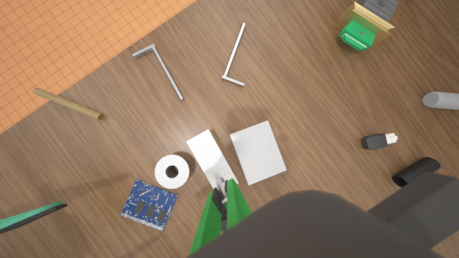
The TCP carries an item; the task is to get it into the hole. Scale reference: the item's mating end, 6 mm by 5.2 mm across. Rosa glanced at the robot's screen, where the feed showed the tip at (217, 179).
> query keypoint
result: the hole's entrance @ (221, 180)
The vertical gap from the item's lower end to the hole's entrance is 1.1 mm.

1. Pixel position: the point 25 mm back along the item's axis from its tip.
(220, 184)
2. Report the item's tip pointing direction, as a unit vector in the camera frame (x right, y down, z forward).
[-0.13, 0.10, 0.99]
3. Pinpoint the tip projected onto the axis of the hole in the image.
(221, 180)
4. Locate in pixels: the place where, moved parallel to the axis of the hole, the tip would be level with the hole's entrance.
(217, 178)
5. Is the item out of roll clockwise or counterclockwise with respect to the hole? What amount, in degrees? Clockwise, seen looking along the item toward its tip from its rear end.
Unclear from this view: probably between 5 degrees clockwise and 37 degrees counterclockwise. A closer look or another angle would help.
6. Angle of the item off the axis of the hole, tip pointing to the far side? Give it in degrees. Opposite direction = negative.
3
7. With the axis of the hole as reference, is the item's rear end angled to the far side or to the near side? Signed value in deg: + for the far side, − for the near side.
-3
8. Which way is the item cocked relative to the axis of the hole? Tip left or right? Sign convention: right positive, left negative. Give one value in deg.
-4
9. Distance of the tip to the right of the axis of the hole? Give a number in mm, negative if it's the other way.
-3
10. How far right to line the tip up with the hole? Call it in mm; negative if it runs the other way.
3
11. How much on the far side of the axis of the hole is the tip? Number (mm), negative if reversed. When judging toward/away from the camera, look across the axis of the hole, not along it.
-2
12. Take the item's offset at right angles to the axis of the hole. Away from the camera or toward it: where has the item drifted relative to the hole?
Toward it
